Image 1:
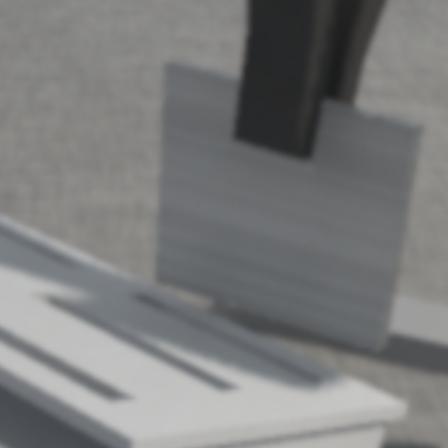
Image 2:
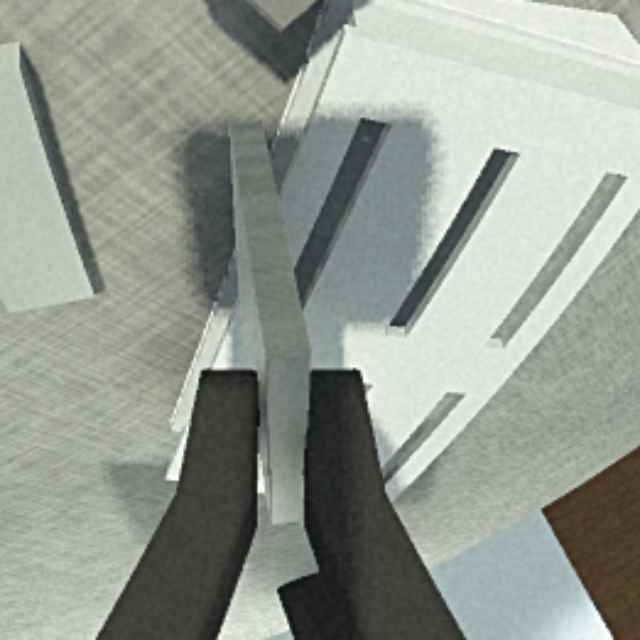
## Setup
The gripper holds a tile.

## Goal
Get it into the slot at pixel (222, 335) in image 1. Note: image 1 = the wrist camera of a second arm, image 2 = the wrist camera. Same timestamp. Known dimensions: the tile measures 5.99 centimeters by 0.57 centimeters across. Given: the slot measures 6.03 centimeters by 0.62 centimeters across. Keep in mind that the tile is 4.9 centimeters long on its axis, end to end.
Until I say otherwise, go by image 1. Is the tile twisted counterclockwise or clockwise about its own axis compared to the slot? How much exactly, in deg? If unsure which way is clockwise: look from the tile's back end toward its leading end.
Counterclockwise, 16°

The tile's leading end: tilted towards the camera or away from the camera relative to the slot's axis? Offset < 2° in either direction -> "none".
Away

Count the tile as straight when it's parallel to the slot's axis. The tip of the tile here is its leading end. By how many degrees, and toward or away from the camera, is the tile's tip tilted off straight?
7 degrees, away from the camera.

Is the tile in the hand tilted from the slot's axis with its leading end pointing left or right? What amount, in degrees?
Right, 5°

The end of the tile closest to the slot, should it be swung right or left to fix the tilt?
It should be swung left.

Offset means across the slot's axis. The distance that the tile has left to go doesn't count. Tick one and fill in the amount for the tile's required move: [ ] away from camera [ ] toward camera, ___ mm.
Toward camera, 12.7 mm

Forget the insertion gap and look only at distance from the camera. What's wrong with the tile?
Too far from the camera.
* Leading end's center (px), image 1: (268, 313)
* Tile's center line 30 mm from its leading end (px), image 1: (282, 184)
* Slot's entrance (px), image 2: (325, 233)
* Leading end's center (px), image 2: (249, 238)
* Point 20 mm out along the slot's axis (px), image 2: (330, 307)
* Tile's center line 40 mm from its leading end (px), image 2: (278, 410)
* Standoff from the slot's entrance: 4.6 mm
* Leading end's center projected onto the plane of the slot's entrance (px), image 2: (250, 222)
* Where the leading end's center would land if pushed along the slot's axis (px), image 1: (265, 332)
